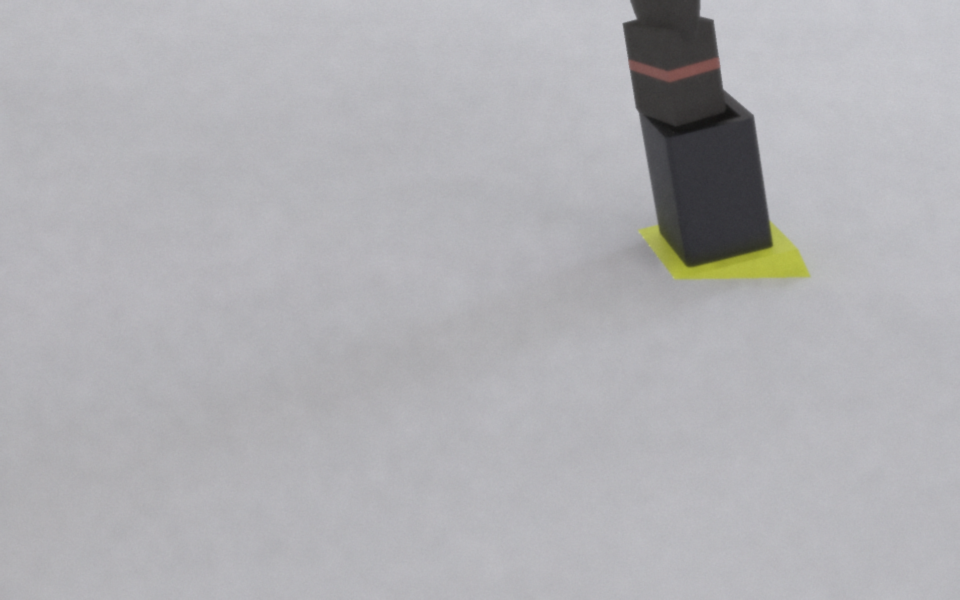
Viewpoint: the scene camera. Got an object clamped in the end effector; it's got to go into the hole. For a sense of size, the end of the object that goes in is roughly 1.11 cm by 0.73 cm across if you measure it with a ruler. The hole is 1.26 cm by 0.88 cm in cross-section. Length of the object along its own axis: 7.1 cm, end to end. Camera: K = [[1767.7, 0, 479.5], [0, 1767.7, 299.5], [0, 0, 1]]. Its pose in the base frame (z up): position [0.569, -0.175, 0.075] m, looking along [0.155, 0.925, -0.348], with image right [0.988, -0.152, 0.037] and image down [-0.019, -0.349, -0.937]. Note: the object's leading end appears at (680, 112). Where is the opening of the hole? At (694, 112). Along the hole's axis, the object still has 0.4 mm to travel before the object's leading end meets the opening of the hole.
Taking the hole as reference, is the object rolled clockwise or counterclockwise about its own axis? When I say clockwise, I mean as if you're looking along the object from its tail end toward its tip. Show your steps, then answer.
Across its tip, its midline runs from (657, 119) to (704, 105)
Matched to the hole, that would run from (654, 117) to (706, 106)
So it's rolled about 14° counterclockwise
Final answer: counterclockwise

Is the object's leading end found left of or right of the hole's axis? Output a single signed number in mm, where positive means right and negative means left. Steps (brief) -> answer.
Tip at (680, 112), hole at (694, 112)
Gap along the axis ≈ 0.4 mm
Pushed straight in, it lands at (681, 115)
Its miss has a component of 13.5 px left
Scale that way ≈ 7.83 px/mm
Offset = 13.5 / 7.83 = 1.7 mm
Final answer: -1.7

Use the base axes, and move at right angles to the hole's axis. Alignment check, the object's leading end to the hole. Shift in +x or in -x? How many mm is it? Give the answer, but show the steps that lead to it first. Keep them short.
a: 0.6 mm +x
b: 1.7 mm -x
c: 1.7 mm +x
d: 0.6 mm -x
Move right ≈ 1.7 mm, along [0.95, -0.21, 0.23]
Move away from the camera ≈ 0.3 mm, along [0.21, 0.98, 0.05]
x: 1.7 × 0.95 + 0.3 × 0.21 = 1.7 mm
Final answer: c

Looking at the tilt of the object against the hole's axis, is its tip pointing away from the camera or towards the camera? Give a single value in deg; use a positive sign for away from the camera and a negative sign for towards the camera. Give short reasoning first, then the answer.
Tip at (680, 112)
10 mm back along its center line: (669, 36)
If it were straight, that would be at (668, 37)
The difference has a component of 0.7 px away from the camera
At about 2.05 px/mm, that's 0.7 / 2.05 = 0.3 mm
Its tail end leans asin(0.3 / 10) = 2° that way, so its tip points towards the camera
Final answer: -2

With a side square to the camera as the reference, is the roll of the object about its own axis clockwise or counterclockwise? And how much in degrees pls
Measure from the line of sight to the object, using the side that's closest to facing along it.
counterclockwise, 26°

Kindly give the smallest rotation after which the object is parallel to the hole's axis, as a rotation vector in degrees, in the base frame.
[2, -1, 0]

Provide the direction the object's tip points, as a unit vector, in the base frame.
[0.22, -0.03, -0.98]

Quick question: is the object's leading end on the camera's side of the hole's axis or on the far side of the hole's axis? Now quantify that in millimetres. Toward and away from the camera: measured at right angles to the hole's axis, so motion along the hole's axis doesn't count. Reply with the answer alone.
camera's side, 0.3 mm
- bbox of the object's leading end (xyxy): [638, 98, 724, 126]
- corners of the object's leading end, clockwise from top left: (638, 112), (684, 98), (724, 112), (676, 126)
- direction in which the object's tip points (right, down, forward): [0.18, 0.92, 0.34]
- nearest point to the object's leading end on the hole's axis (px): (693, 109)
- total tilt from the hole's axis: 2°
